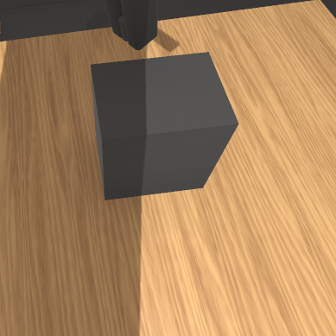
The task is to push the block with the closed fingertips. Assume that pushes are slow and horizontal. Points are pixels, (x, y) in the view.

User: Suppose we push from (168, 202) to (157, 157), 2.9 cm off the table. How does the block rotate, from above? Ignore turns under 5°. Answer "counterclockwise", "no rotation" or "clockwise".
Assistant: no rotation
